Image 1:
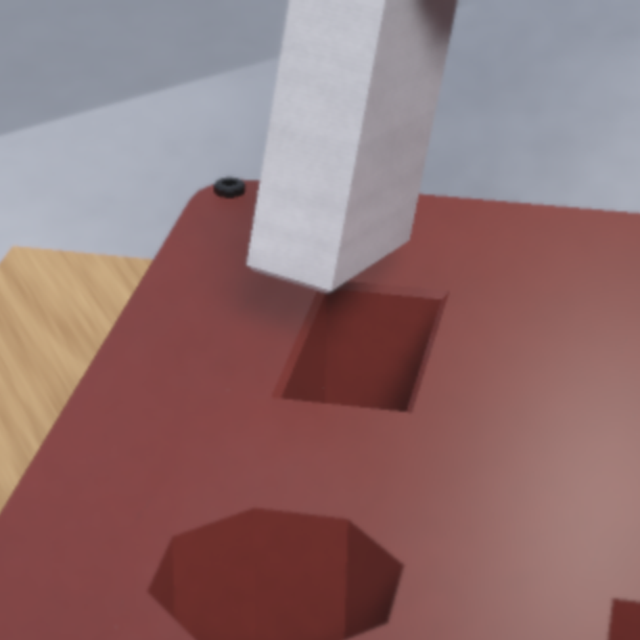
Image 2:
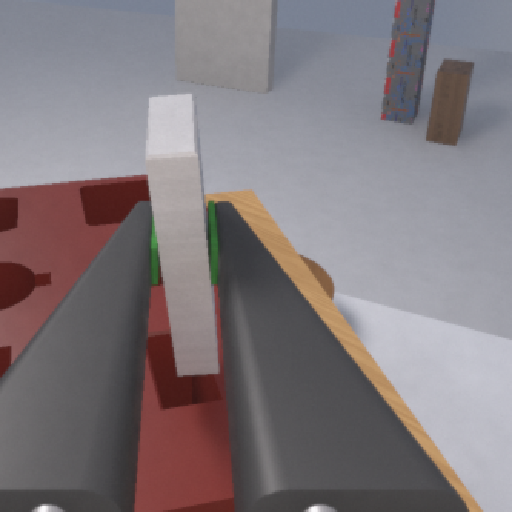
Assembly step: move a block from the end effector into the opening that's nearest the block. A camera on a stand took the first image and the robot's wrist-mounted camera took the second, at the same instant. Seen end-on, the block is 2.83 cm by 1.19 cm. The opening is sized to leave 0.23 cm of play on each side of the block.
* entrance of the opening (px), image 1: [364, 341]
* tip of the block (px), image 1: [330, 257]
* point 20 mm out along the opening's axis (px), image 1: [369, 204]
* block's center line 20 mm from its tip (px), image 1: [357, 109]
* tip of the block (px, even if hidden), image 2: [197, 337]
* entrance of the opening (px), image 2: [179, 364]
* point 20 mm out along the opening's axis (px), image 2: [178, 311]
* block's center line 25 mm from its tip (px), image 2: [190, 277]
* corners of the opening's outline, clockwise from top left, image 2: [143, 334], [192, 327], [218, 397], [163, 407]
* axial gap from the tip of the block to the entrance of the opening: 11.0 mm
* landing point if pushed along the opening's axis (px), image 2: [197, 366]
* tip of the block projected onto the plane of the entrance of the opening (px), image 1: [328, 330]

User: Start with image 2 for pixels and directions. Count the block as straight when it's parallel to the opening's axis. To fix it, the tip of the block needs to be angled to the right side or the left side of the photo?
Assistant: It needs to be angled to the left side.

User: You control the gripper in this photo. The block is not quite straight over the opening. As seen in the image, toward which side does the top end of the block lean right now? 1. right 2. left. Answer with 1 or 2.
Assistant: 2

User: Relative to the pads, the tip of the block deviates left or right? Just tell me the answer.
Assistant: right

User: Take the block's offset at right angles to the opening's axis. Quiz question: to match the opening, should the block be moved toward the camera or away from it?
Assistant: Away from it

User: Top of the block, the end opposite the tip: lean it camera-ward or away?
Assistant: Away

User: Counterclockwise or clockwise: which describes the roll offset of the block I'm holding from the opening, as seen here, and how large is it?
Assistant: Clockwise, 13°.

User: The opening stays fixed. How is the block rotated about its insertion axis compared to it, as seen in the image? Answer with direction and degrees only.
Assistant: clockwise 13 degrees

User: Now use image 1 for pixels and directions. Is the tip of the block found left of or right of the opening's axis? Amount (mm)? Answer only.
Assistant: 4.9 mm left

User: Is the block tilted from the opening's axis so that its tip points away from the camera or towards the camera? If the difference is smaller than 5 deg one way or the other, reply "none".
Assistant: towards
